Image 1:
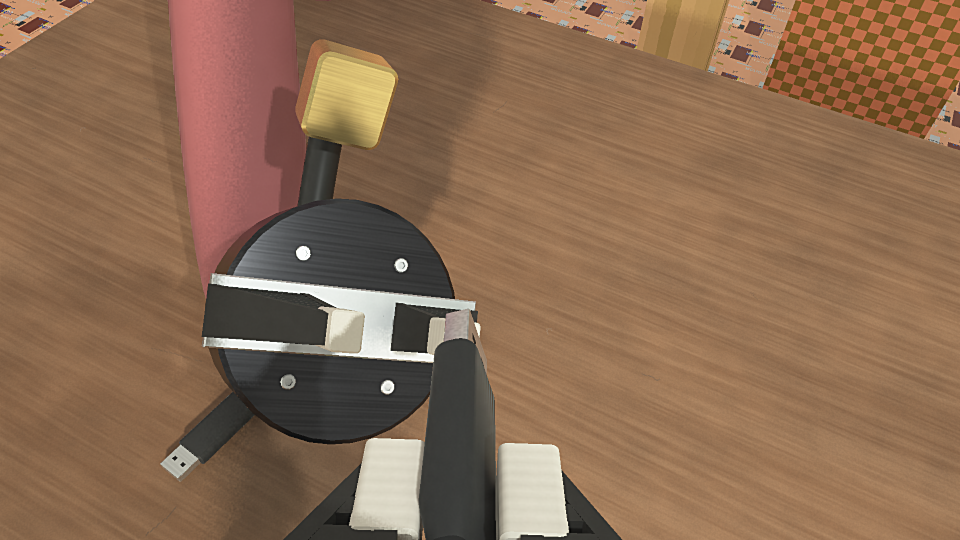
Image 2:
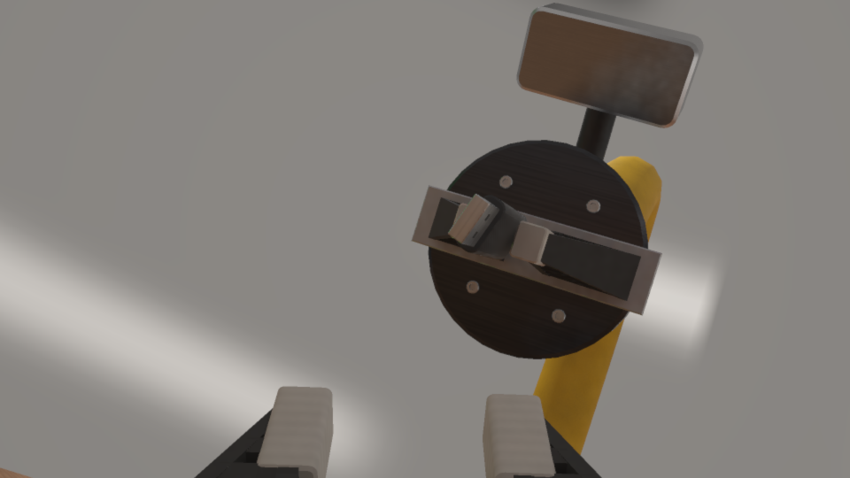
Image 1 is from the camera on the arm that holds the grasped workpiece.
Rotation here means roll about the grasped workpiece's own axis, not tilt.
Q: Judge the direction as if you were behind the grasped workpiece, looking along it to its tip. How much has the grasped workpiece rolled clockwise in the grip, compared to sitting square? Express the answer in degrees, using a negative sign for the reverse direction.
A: -18.3
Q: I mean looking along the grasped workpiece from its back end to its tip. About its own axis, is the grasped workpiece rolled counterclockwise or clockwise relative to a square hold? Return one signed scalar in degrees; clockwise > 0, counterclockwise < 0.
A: -18.3
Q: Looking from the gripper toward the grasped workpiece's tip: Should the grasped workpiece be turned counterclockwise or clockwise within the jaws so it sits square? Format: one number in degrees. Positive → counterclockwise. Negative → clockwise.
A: -18.3
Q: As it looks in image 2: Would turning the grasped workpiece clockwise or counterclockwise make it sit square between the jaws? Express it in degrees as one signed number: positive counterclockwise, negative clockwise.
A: +18.3
